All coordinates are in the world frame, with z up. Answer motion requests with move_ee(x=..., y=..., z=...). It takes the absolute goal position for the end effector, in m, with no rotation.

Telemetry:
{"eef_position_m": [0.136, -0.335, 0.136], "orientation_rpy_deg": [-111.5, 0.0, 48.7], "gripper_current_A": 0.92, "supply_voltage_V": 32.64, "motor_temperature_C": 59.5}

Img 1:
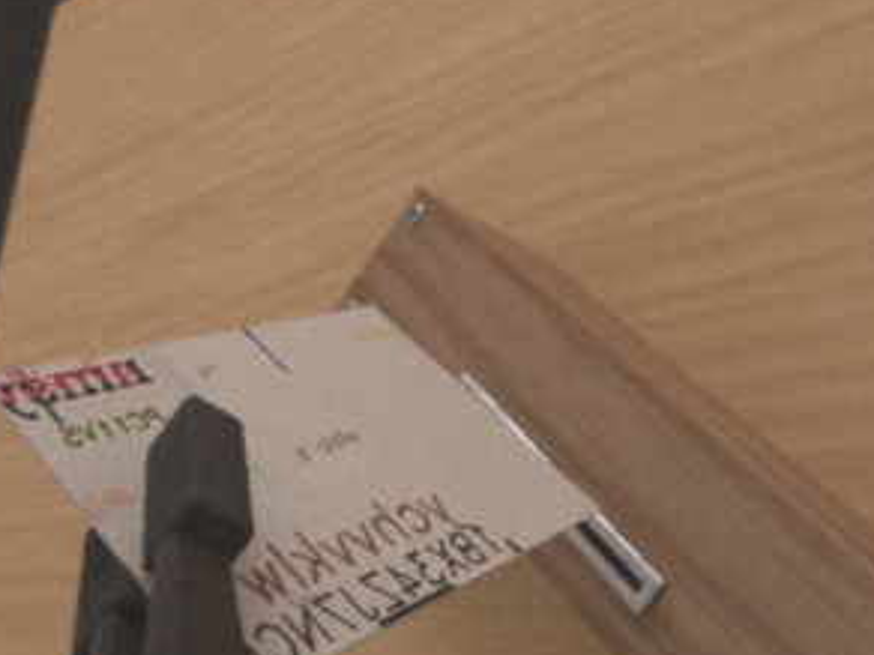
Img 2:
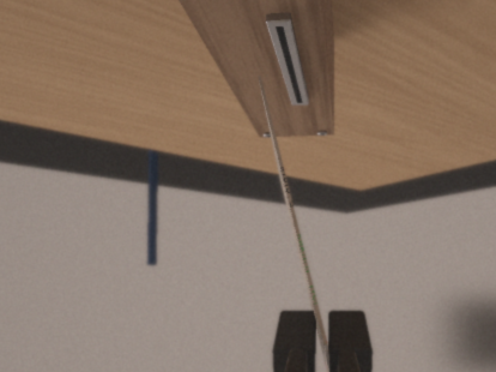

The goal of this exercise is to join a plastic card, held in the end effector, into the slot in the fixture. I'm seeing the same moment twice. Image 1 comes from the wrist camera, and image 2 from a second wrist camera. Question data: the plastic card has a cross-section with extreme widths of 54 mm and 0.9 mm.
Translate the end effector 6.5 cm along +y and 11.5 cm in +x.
move_ee(x=0.251, y=-0.270, z=0.136)
